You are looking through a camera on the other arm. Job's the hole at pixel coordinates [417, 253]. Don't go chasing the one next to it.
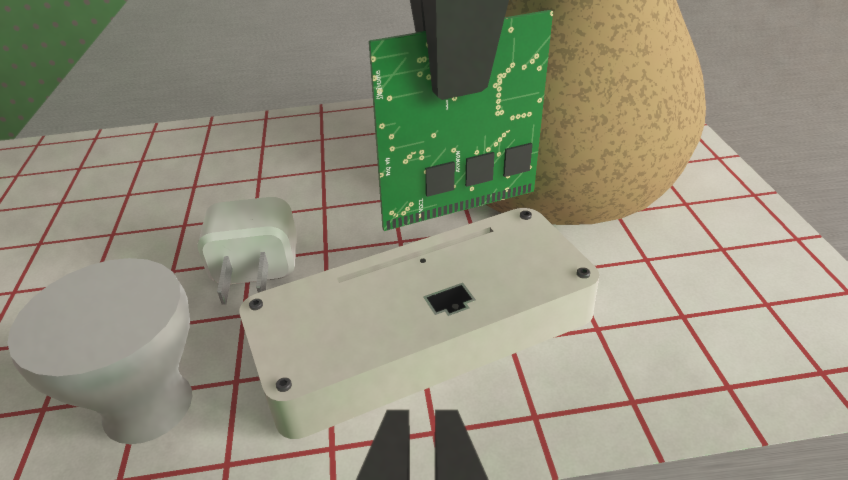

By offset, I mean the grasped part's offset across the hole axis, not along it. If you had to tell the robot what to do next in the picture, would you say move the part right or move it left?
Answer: I'd say move it left.

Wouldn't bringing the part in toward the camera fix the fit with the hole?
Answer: Yes

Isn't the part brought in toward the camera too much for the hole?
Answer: No

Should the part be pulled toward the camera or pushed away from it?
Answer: pulled

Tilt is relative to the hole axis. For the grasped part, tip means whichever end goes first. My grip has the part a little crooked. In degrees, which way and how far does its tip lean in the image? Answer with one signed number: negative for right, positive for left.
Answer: 2°
